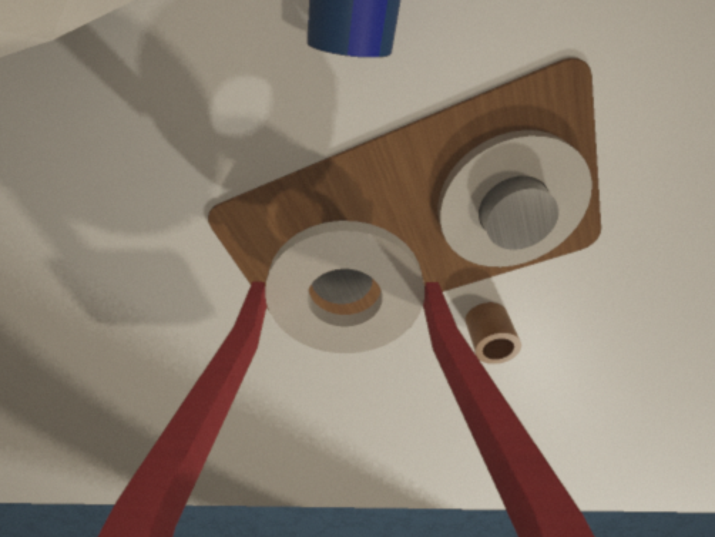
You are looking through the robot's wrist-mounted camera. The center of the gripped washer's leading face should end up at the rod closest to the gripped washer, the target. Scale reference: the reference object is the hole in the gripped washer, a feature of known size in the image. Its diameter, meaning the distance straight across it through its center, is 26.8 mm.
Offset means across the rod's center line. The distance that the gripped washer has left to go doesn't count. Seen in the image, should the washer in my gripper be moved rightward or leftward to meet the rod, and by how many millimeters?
Leftward, 1 mm

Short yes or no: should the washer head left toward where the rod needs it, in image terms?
Yes

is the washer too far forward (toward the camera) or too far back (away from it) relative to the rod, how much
too far forward, 11 mm

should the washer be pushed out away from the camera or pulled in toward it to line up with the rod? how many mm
pushed out away from the camera, 11 mm

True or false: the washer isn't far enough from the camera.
True
